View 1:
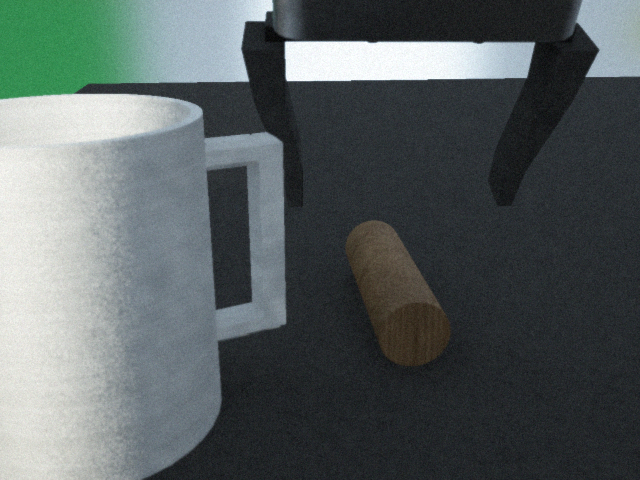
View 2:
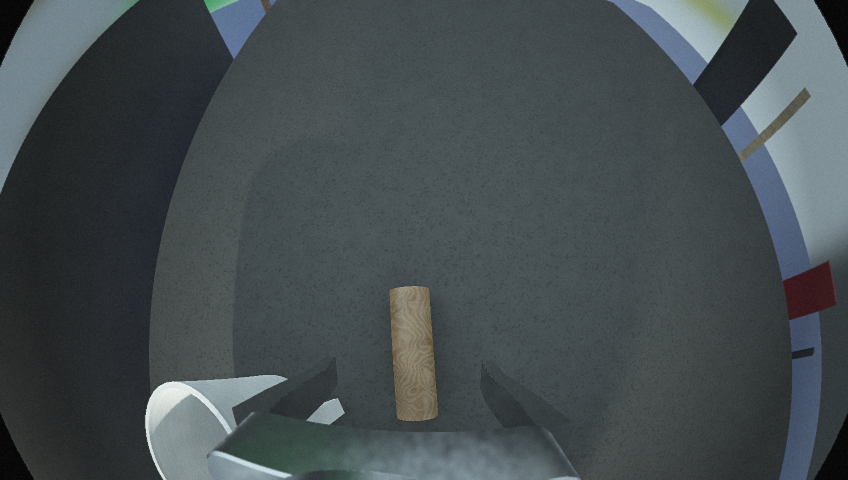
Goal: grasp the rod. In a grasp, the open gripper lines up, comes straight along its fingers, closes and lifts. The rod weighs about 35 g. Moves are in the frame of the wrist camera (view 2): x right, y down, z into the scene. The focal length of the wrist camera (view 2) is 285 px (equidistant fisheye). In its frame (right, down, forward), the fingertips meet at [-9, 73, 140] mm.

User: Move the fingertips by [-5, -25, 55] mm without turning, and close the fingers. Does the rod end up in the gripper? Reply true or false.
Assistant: true

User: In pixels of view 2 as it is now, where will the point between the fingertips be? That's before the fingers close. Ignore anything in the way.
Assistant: [404, 307]
